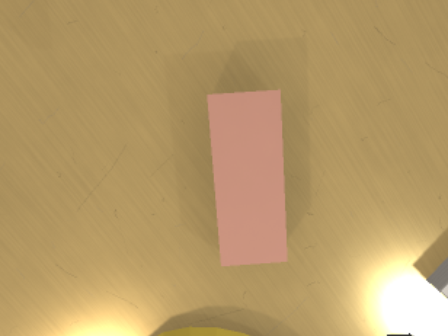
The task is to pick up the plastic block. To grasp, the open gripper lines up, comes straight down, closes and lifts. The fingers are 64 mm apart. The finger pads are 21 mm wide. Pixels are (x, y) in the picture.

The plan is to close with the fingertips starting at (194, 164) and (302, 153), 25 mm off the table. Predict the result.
It's held firmly, and lifts cleanly.
